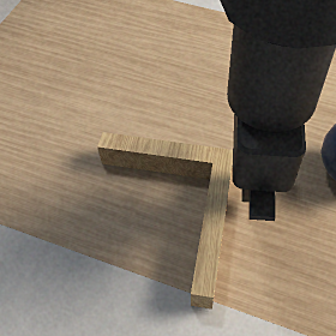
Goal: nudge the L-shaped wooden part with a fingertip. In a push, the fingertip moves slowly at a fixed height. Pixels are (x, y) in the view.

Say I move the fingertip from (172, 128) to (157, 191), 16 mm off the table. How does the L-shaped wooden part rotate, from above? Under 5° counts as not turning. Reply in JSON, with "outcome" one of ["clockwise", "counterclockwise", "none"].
{"outcome": "counterclockwise"}
